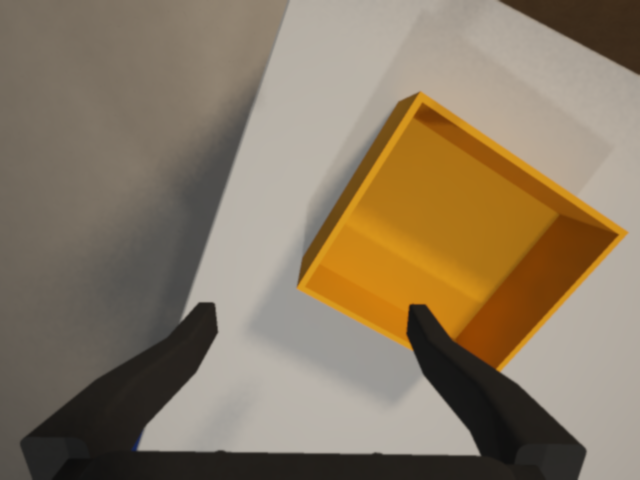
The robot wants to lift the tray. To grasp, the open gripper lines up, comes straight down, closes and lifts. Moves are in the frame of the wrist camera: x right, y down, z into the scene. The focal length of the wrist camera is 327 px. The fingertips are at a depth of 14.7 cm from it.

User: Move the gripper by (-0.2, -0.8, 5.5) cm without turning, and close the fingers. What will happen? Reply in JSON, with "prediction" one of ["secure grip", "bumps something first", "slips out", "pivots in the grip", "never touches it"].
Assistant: {"prediction": "never touches it"}
